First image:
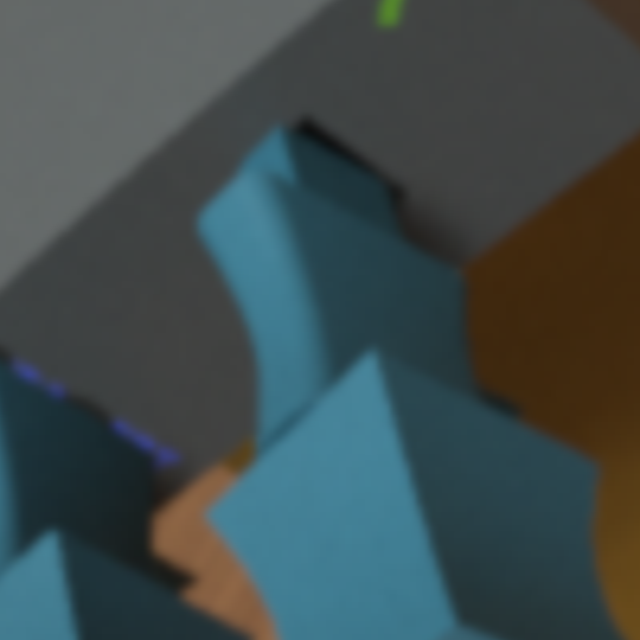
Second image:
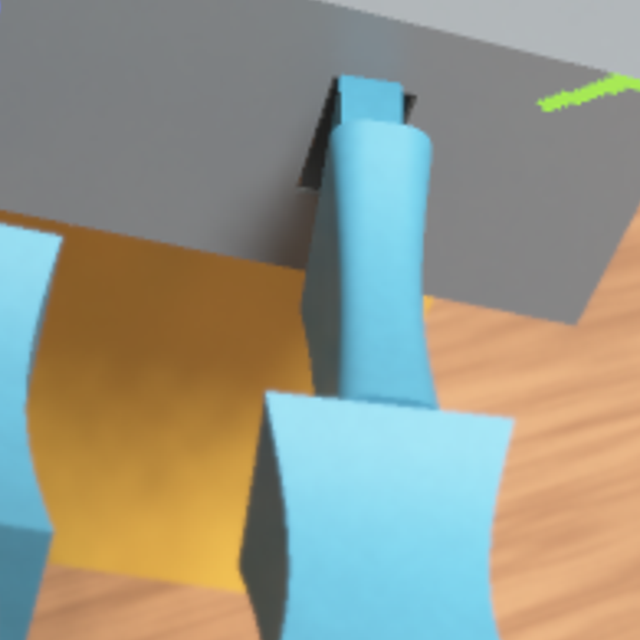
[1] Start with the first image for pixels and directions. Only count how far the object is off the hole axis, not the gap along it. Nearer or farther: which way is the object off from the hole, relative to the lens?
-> Nearer
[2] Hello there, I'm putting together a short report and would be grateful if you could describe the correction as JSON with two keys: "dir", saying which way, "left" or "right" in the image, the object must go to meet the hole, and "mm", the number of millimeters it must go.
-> {"dir": "right", "mm": 0.8}
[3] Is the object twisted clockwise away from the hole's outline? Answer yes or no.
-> No
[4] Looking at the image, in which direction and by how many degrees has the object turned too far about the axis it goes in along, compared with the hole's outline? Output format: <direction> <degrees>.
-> counterclockwise 7
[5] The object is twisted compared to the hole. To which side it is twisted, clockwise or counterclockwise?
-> Counterclockwise
